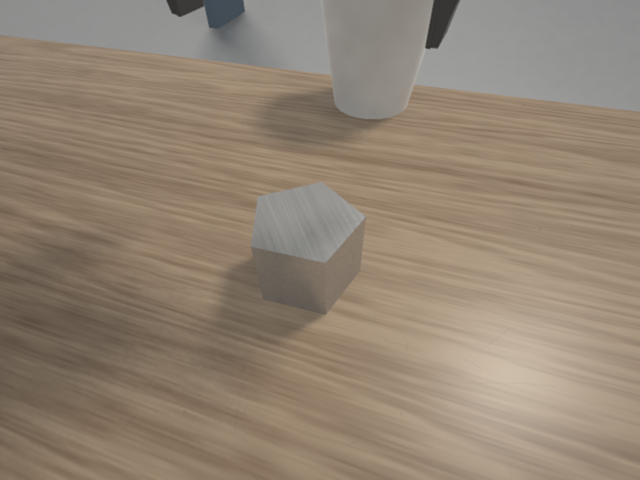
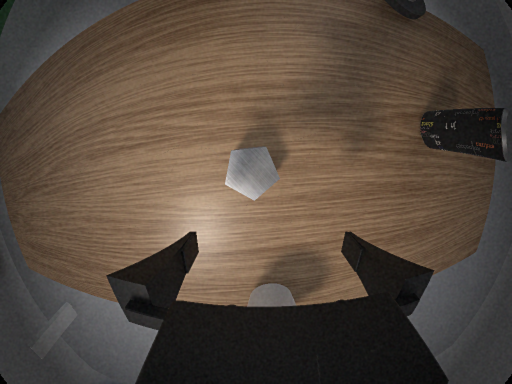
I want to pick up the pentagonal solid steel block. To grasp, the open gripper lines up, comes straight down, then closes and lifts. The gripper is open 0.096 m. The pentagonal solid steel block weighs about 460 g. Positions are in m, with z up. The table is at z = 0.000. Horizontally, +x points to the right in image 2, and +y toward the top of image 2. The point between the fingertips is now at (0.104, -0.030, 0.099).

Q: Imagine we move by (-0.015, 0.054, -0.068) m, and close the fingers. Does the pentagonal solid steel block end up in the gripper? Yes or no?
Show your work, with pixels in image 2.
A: Open fingertips: (199, 151) and (304, 152)
Their height above the table: 0.030 m
Way in: clear.
The fingers overlap it by 0.006 m from their tips.
Width at the pads: 0.036 m
Once gripped, the pads press on it about 20° from head-on.
Weight: about 460 g
Center of mass: (251, 169), 0.017 m horizontally from the middle of where it's gripped
The pads can hold that.
Answer: Yes
